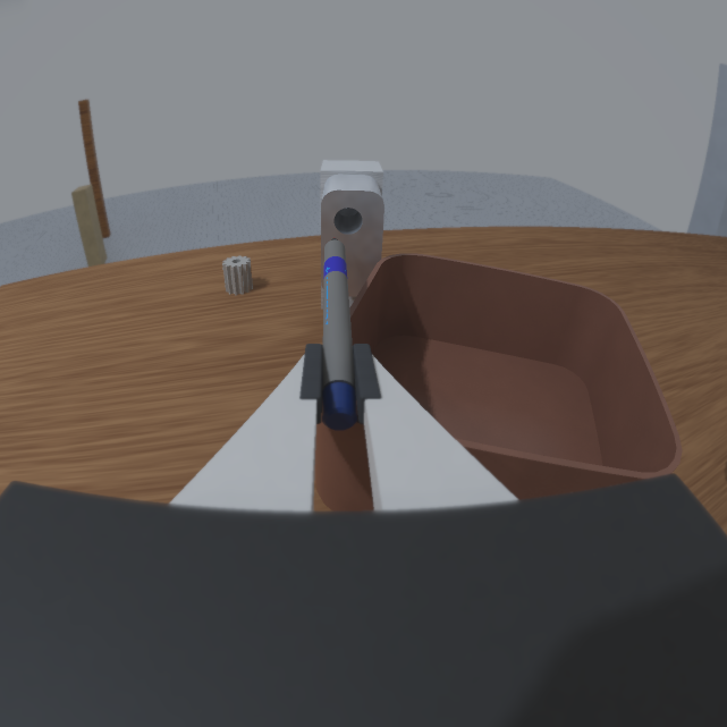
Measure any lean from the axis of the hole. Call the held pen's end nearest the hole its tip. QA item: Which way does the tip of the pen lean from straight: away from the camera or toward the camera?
The tip leans 5° toward the camera.
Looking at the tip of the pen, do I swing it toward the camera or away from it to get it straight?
Away
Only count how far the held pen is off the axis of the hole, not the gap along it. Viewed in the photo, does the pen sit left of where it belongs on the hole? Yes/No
Yes
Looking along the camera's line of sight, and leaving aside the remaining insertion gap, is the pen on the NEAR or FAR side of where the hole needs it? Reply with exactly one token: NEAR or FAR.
FAR
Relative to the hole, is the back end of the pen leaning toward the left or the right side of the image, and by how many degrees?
Toward the right side, 2 degrees
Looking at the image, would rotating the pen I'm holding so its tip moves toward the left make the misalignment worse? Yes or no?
Yes
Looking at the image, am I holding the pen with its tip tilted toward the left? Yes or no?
Yes
